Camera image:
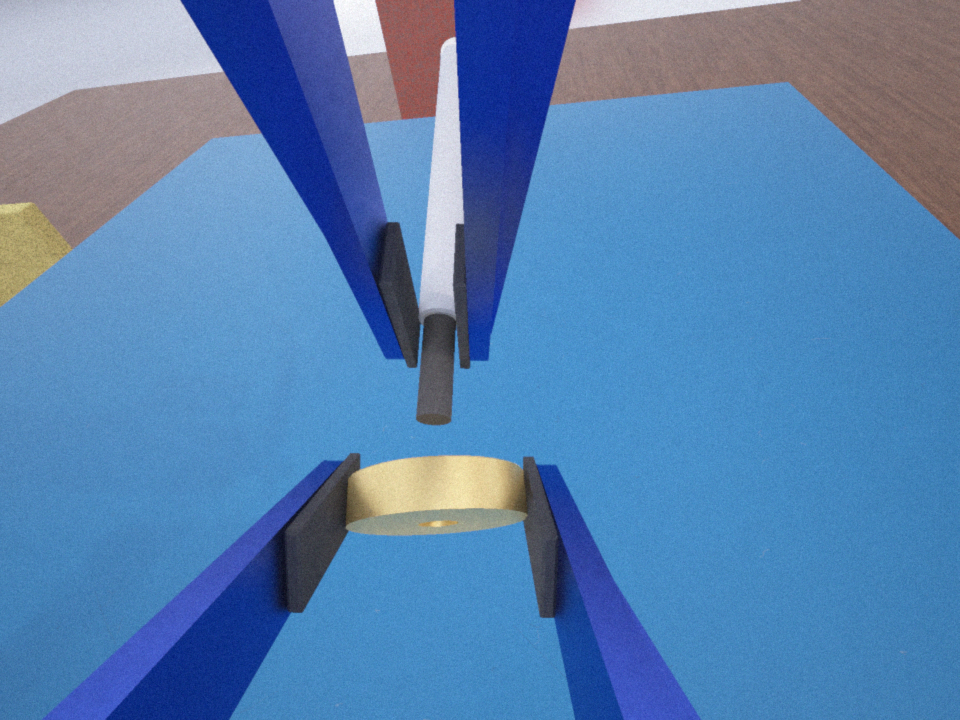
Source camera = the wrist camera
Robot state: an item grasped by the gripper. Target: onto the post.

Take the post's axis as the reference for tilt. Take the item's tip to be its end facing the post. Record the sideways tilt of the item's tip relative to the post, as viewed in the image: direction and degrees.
Left, 5°
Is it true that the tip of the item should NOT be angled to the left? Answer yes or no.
yes
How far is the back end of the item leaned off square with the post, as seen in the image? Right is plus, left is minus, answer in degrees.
5°
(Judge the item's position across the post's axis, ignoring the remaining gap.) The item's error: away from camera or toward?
Away from the camera.
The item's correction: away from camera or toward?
Toward the camera.
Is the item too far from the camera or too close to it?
Too far from the camera, by 3.3 mm.
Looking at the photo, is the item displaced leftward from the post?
No
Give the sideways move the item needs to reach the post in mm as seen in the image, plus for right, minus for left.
-1.5 mm
